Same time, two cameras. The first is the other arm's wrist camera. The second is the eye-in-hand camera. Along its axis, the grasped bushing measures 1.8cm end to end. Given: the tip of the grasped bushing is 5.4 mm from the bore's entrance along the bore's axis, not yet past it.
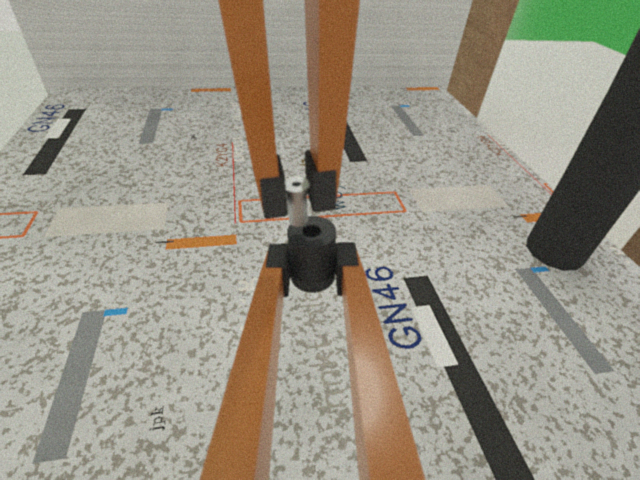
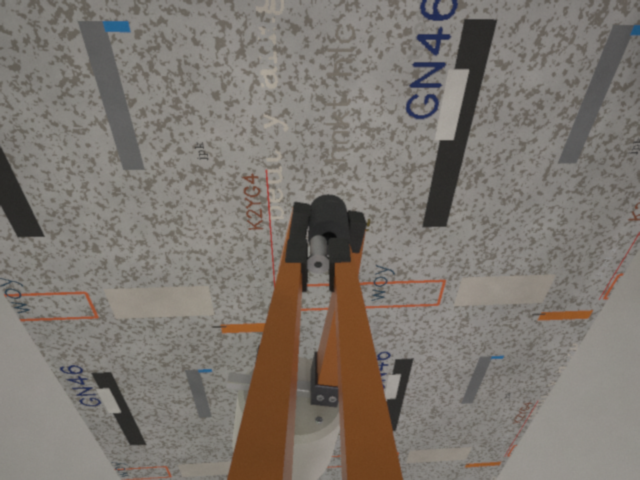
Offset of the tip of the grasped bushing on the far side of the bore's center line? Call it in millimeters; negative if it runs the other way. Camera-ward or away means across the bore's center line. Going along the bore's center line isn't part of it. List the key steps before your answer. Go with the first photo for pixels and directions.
The first photo: tip at (298, 220), bore at (311, 231)
The second photo: tip at (318, 242), bore at (328, 238)
Let g be the gap along the axis, d the offset away from the first photo's camera, and s the offset to the right in the first photo
s ≈ -5.2 mm
In the first photo it looks 4.4 mm out along the axis: 0.76 g + 0.64 d + 0.01 s = 4.4
In the second photo it looks 1.7 mm out along the axis: 0.55 g - 0.82 d + 0.15 s = 1.7
Solving: g = 5.4 mm, d = 0.6 mm
=> 0.6
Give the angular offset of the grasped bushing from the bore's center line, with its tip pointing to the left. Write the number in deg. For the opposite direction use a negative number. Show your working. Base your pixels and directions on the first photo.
Tip at (298, 220)
10 mm back along its center line: (297, 200)
If it were straight, that would be at (297, 200)
The difference has a component of 0.0 px to the right
At about 2.57 px/mm, that's 0.0 / 2.57 = 0.0 mm
Its rear end leans asin(0.0 / 10) = 0° that way
=> 0
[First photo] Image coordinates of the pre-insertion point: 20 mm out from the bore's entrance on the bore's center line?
(310, 190)
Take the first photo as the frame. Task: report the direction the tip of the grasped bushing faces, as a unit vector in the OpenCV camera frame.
[0.01, 0.75, 0.67]
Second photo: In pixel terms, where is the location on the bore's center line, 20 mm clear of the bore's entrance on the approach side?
(329, 263)
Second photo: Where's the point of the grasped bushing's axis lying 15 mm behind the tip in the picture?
(318, 261)
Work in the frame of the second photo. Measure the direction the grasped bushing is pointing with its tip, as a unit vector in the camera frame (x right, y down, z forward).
[0.01, -0.56, 0.83]
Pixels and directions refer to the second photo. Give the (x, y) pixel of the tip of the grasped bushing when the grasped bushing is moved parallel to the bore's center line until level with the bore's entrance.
(318, 236)
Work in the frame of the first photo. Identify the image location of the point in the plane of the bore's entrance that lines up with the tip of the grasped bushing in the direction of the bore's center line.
(299, 230)
